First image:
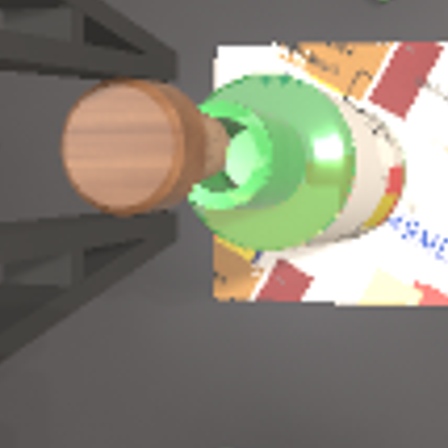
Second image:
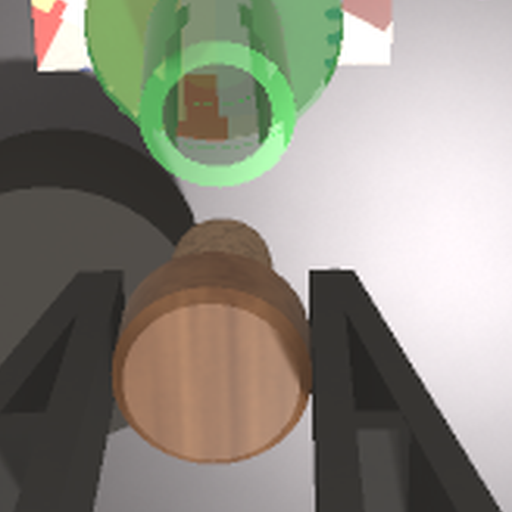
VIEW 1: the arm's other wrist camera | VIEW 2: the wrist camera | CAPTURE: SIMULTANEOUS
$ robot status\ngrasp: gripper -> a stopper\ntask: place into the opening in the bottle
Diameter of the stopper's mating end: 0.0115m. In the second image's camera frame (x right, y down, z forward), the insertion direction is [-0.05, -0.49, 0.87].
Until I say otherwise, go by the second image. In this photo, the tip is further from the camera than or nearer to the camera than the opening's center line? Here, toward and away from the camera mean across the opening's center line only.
further
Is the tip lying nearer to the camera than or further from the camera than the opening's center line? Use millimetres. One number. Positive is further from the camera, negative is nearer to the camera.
4.5
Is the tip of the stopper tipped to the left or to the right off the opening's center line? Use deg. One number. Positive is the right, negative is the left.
3
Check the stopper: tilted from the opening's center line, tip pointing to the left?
no
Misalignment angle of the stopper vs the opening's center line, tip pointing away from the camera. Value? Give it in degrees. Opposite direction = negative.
4
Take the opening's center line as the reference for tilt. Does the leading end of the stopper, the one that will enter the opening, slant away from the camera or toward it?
away
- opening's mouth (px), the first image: (219, 154)
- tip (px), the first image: (197, 146)
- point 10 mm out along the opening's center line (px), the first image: (200, 152)
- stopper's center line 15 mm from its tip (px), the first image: (151, 146)
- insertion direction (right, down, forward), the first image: [0.30, 0.05, 0.95]
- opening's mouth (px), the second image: (217, 115)
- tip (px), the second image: (222, 263)
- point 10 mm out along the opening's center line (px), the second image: (218, 152)
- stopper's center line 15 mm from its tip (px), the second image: (216, 332)
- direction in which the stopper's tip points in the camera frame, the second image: [0.00, -0.42, 0.91]
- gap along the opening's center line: 25.9 mm
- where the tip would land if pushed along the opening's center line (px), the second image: (218, 154)
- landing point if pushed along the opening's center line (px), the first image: (247, 154)
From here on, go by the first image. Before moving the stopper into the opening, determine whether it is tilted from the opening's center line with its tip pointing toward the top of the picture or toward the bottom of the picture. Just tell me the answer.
up
